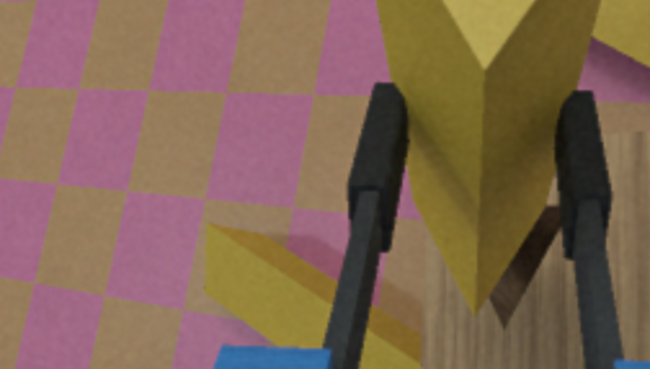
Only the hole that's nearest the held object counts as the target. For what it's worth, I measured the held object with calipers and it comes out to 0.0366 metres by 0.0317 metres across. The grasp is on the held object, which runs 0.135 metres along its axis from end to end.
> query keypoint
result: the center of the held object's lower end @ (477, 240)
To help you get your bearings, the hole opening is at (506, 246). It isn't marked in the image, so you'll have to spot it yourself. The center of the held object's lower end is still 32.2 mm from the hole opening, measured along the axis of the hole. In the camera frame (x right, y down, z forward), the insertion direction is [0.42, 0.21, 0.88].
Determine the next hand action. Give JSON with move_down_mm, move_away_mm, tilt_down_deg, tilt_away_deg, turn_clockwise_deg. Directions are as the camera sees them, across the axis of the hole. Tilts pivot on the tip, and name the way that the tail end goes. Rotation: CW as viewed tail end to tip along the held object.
{"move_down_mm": -0.5, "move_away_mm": 6.0, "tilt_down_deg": 16, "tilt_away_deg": 22, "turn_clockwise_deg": 2}

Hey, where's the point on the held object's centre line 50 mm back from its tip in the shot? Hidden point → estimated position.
(480, 172)

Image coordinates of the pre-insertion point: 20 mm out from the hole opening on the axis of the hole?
(478, 238)

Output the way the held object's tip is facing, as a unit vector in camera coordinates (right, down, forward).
[-0.02, 0.37, 0.93]

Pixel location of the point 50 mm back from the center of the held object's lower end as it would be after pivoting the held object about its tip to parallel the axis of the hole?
(379, 210)
